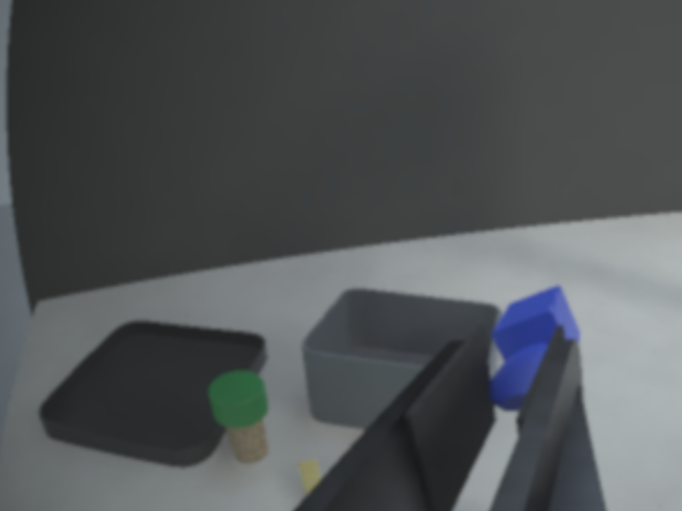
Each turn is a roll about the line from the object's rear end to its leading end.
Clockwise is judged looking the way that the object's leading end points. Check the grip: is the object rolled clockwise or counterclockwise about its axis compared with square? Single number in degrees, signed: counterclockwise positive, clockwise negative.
19.0
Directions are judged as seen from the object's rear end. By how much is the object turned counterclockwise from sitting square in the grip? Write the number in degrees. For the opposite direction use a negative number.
19.0
